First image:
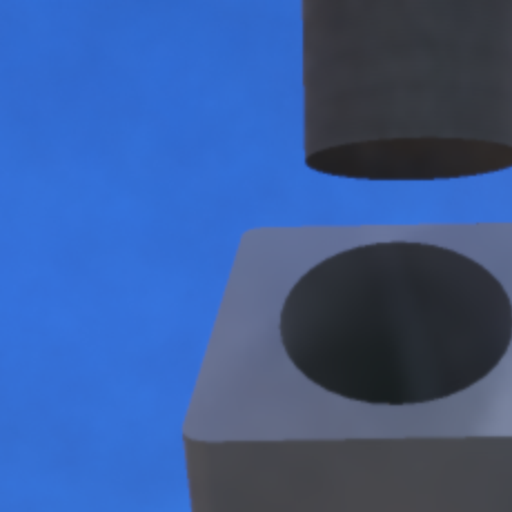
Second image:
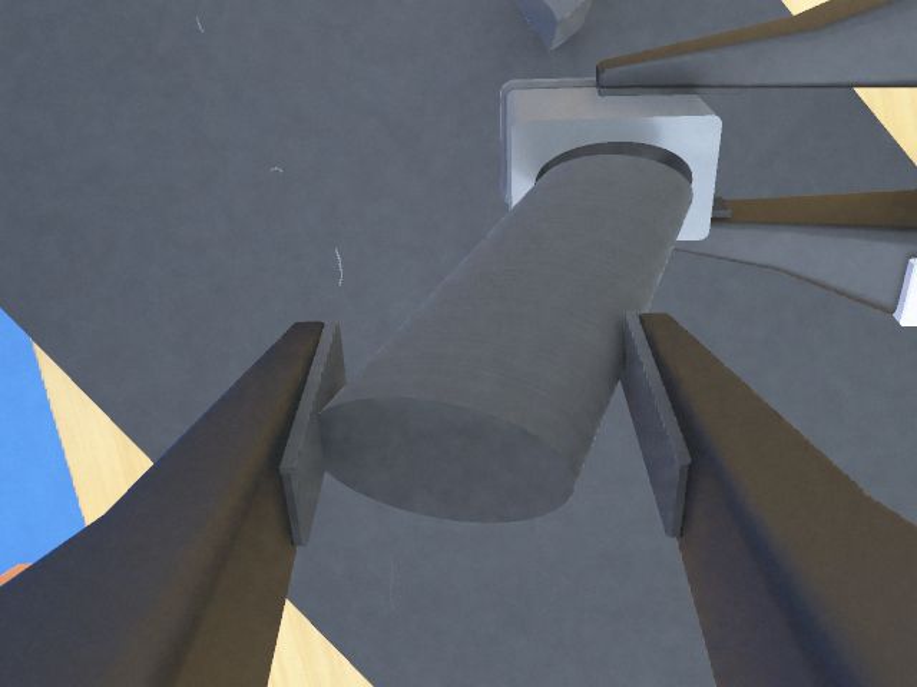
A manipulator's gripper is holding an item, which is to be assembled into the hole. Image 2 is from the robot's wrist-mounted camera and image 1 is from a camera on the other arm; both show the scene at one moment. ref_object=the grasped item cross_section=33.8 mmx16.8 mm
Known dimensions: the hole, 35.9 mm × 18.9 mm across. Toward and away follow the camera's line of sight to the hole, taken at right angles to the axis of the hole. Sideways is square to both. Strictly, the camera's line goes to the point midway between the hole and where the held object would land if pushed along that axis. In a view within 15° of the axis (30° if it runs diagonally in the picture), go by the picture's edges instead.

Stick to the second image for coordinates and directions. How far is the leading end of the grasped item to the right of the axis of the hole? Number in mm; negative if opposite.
-1
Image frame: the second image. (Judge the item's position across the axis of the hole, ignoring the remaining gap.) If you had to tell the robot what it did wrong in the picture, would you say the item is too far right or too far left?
I'd say it's too far left.
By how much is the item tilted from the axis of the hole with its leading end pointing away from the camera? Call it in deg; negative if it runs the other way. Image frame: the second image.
10
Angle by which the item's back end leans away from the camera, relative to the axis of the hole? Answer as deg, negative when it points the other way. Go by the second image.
-10
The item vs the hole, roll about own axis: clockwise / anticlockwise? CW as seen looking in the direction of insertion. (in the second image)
Anticlockwise
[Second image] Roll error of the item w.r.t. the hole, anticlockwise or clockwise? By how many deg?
Anticlockwise, 3°
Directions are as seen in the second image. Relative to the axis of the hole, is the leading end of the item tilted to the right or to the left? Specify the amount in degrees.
Right, 18°
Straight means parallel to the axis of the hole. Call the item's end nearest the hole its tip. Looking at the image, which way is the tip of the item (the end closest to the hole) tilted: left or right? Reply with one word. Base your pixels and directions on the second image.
right
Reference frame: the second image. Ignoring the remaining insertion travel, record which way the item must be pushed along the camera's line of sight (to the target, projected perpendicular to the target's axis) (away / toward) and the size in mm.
Away, 2 mm
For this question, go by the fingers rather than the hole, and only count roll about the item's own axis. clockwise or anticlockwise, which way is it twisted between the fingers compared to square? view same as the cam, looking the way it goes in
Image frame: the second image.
anticlockwise
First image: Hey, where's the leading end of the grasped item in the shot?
[412, 162]
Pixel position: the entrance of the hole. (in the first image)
[396, 311]
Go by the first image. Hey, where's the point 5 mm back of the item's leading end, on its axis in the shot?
[412, 95]
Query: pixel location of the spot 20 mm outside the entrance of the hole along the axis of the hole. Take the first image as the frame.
[391, 52]
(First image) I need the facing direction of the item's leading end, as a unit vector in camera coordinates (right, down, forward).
[0.00, 0.98, 0.19]
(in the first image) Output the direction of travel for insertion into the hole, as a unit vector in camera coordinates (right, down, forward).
[0.02, 0.86, 0.52]
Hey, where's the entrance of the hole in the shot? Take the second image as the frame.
[613, 182]
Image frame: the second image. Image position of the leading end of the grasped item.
[612, 193]
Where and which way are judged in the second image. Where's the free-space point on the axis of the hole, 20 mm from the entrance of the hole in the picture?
[627, 213]
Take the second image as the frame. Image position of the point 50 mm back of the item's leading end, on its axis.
[550, 285]
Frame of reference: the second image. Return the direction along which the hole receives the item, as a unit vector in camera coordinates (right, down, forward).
[0.00, -0.50, 0.87]
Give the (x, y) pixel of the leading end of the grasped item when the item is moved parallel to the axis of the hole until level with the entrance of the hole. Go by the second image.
[605, 176]
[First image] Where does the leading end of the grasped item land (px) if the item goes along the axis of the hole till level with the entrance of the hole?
[414, 302]
